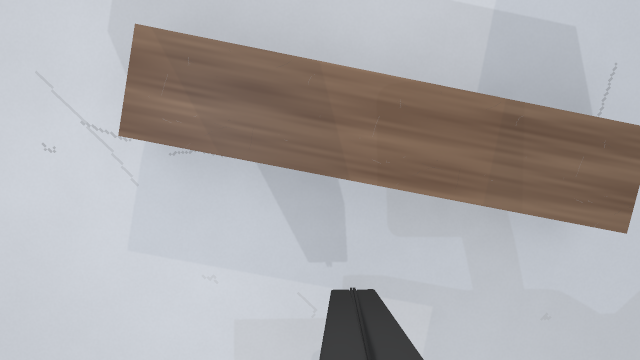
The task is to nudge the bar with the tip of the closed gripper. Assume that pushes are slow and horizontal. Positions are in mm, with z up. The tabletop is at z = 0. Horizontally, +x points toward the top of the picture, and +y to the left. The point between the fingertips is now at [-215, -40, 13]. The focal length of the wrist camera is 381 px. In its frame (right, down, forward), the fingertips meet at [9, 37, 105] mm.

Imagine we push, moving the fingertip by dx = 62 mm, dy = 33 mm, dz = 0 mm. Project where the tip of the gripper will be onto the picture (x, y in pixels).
[227, 85]

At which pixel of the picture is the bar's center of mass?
[381, 133]

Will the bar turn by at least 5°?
Yes

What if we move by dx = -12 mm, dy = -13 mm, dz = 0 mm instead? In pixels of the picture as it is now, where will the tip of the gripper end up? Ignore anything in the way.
[397, 356]
